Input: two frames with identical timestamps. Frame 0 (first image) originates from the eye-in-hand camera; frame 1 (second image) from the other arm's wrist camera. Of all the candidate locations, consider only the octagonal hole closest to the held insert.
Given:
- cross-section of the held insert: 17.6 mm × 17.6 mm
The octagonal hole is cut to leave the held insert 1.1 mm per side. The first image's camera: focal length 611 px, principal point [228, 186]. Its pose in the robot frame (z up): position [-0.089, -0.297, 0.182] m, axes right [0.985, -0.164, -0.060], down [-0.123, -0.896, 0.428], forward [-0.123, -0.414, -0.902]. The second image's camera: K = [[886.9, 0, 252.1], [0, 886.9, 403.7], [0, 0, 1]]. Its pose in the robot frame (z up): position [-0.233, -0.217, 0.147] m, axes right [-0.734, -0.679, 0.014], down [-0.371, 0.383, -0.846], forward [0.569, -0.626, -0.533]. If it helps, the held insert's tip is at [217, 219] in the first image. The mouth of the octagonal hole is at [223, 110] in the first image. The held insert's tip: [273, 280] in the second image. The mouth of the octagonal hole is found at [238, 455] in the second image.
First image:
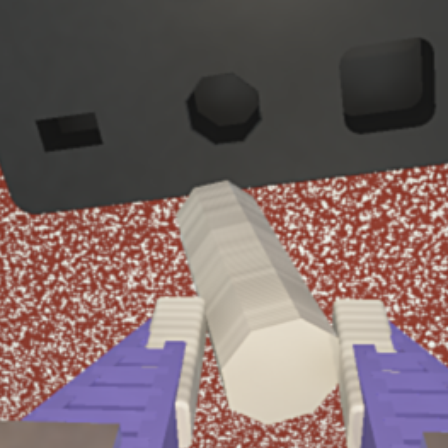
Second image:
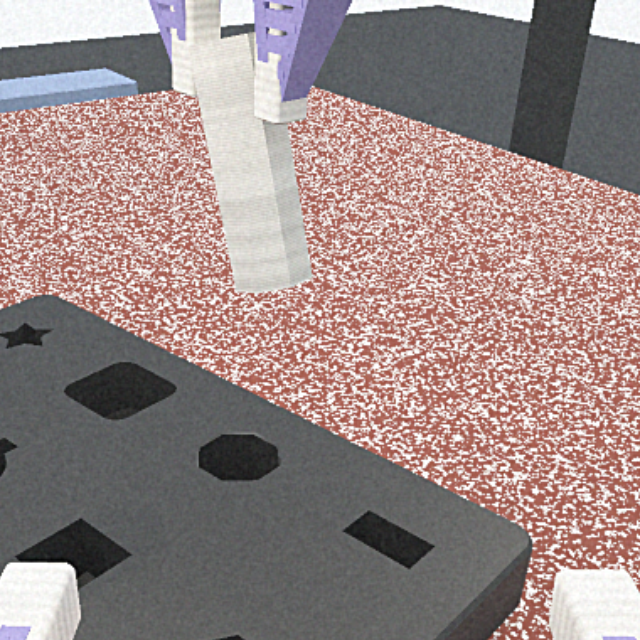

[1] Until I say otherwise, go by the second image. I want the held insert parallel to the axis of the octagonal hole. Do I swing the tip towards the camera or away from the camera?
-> Away
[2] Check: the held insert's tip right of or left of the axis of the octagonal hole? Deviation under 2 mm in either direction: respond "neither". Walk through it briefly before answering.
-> Tip at [273, 280], octagonal hole at [238, 455]
Gap along the axis ≈ 43.9 mm
Pushed straight in, it lands at [269, 437]
Its miss has a component of 30.1 px right
Scale that way ≈ 3.94 px/mm
Offset = 30.1 / 3.94 = 7.6 mm
=> Right
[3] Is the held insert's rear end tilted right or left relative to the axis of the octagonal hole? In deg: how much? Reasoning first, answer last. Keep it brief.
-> Tip at [273, 280]
50 mm back along its center line: [232, 51]
If it were straight, that would be at [280, 52]
The difference has a component of 48.3 px left
At about 4.86 px/mm, that's 48.3 / 4.86 = 9.9 mm
Its rear end leans asin(9.9 / 50) = 11° that way, so its tip points right
=> Left, 11 degrees
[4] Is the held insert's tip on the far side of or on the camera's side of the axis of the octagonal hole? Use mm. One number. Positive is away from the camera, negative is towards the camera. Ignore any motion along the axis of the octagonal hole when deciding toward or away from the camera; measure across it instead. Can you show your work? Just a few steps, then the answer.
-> The second image: tip at [273, 280], octagonal hole at [238, 455]
The first image: tip at [217, 219], octagonal hole at [223, 110]
Let g be the gap along the axis, d the offset away from the second image's camera, and s the offset to the right in the second image
s ≈ 7.6 mm
In the second image it looks 40.3 mm out along the axis: 0.81 g + 0.58 d - 0.01 s = 40.3
In the first image it looks 3.8 mm across the axis (right is positive): 0.89 d - 0.45 s = 3.8
Solving: g = 44.0 mm, d = 8.1 mm
=> 8.1
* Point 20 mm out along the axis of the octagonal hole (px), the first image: [218, 135]
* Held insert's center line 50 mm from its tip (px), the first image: [278, 361]
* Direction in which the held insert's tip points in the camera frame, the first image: [-0.20, -0.38, 0.90]
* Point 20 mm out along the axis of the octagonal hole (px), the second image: [239, 386]
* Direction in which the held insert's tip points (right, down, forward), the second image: [0.18, 0.91, 0.37]
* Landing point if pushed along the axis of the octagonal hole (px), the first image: [228, 147]
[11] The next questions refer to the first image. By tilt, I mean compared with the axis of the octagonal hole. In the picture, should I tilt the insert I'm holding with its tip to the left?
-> No
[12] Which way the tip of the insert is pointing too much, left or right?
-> It points too much to the left.
